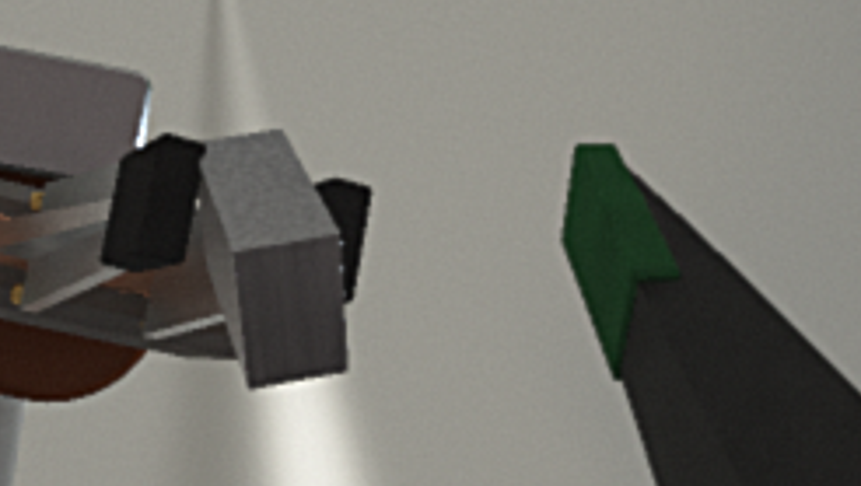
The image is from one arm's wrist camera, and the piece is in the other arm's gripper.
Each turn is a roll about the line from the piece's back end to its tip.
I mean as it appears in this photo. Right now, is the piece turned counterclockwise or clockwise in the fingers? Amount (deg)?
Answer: Counterclockwise, 25.3°
